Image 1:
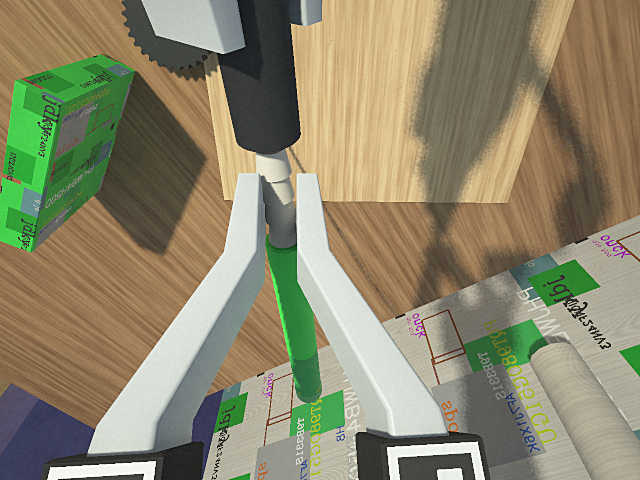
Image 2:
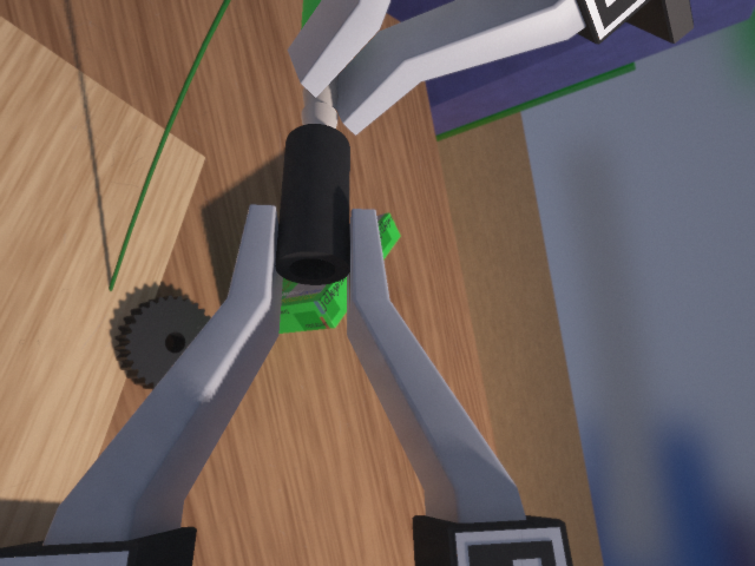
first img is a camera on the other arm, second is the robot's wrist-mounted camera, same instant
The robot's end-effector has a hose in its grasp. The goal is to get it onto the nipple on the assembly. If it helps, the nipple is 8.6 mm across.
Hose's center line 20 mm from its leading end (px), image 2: (314, 221)
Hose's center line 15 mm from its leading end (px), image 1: (257, 66)
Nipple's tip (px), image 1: (270, 147)
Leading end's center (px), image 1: (268, 137)

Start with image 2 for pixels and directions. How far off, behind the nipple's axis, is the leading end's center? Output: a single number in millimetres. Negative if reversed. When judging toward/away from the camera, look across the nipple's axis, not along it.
0.0
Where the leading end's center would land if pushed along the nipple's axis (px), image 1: (270, 147)
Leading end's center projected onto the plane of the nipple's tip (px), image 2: (318, 138)
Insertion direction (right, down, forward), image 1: [0.04, 0.73, 0.68]
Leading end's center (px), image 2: (318, 146)
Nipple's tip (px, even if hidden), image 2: (318, 138)
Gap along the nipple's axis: 2.5 mm
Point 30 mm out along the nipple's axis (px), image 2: (314, 253)

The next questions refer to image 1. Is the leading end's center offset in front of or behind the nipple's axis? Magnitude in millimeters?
0.0 mm

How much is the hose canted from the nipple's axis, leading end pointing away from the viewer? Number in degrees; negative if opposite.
0
